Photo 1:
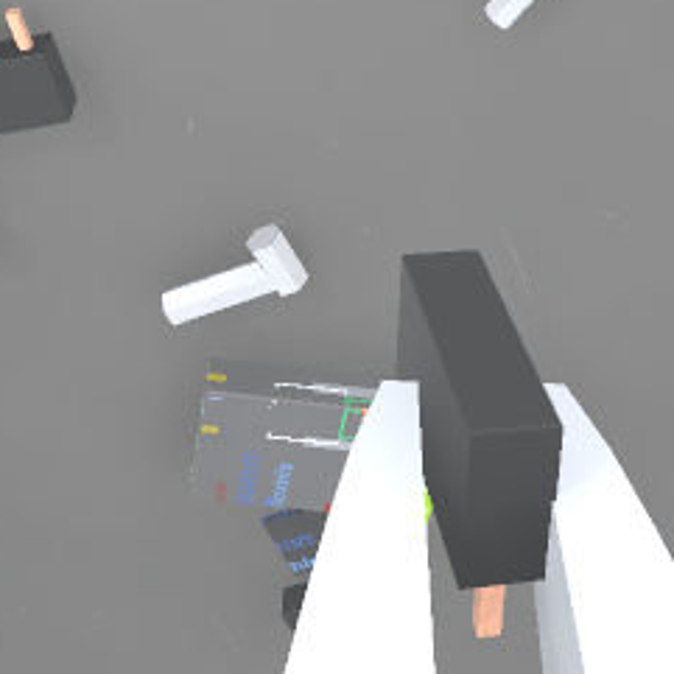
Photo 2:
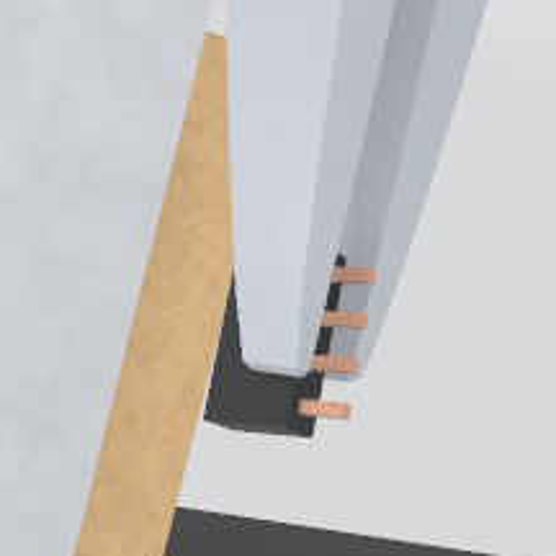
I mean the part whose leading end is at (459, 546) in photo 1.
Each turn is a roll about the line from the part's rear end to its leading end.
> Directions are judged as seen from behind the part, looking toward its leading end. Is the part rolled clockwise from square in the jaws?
No

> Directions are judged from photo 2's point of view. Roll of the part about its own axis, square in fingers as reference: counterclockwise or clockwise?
Clockwise
